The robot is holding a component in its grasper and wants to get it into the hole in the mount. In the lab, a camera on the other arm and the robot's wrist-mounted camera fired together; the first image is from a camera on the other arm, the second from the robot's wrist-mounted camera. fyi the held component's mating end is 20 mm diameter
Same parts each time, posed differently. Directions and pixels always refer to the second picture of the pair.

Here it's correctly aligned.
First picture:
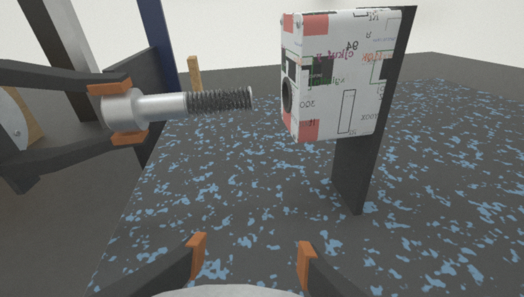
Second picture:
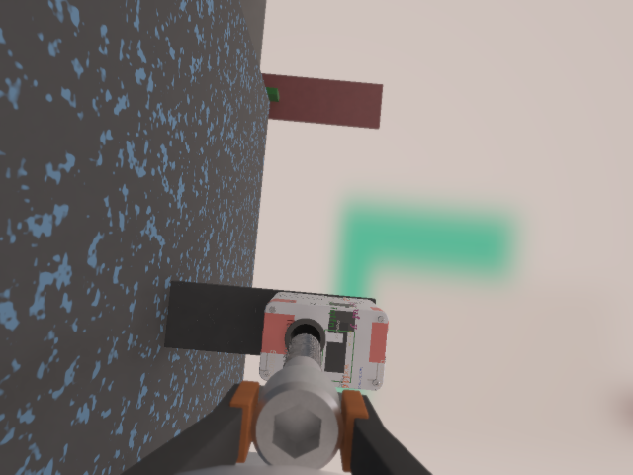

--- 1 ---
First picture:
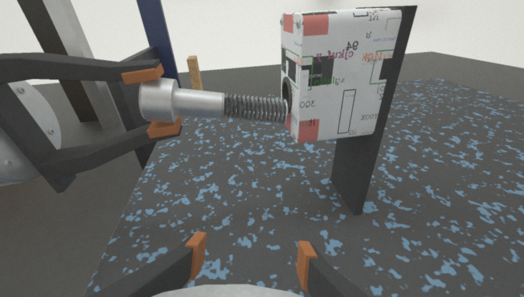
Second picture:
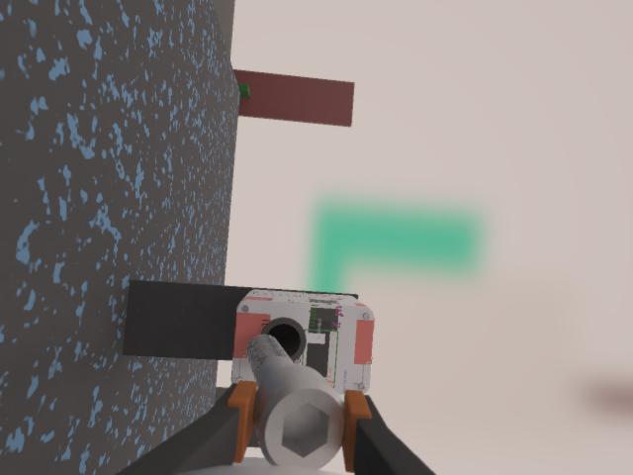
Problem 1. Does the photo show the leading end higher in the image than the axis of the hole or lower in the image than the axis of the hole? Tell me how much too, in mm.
4.6 mm lower
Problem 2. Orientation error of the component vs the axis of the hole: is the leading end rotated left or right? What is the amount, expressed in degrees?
12 degrees left
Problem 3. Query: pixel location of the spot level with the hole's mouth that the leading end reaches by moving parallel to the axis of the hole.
(262, 349)
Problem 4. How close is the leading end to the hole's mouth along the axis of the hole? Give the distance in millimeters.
2.0 mm
